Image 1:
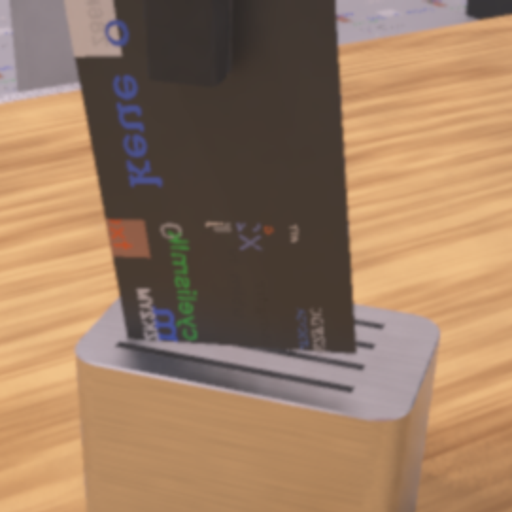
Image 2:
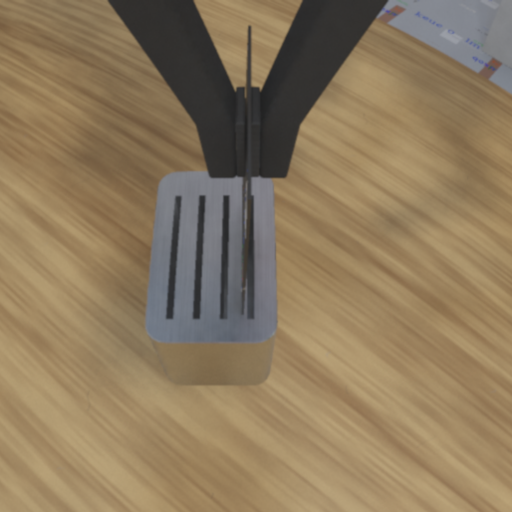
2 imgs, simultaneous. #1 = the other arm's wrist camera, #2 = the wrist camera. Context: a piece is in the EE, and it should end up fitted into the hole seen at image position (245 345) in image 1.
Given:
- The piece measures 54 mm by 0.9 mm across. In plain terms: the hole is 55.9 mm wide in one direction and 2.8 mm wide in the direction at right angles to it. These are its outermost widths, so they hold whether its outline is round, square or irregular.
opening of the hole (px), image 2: (225, 252)

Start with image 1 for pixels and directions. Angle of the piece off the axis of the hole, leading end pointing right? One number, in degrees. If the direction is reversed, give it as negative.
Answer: +7.6

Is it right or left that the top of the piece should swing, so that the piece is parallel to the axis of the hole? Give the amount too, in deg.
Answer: 7.6 degrees right

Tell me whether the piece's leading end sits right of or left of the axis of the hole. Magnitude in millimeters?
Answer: 2 mm left
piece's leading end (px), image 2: (243, 246)
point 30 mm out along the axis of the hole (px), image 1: (249, 224)

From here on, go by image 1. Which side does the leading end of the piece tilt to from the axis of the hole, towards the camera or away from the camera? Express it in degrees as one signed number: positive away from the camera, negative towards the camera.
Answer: -1.3

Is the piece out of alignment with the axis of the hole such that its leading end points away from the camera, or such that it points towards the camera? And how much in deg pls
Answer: 1.3 degrees towards
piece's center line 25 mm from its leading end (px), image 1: (225, 242)
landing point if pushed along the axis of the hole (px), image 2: (243, 251)
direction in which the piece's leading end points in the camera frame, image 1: [0.12, 0.82, 0.56]

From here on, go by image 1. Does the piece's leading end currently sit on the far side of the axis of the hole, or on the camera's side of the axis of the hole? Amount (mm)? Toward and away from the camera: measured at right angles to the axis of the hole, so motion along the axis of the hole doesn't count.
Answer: 7 mm to the camera's side

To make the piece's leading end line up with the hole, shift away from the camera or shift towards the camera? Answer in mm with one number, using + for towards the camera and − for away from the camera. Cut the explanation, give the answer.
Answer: -7
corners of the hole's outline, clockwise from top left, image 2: (223, 195), (229, 195), (227, 319), (219, 319)
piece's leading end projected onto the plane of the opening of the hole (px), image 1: (237, 360)
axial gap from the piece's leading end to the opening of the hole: 4 mm
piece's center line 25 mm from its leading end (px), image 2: (244, 216)
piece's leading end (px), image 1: (238, 346)

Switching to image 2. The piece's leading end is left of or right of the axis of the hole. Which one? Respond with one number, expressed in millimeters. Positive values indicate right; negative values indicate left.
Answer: +7

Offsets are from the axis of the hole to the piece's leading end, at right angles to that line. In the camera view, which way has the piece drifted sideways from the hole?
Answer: To the right

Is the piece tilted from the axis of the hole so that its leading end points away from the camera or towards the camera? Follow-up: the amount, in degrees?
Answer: 7.7 degrees away

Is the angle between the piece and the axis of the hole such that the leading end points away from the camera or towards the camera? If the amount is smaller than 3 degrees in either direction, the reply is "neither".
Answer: away
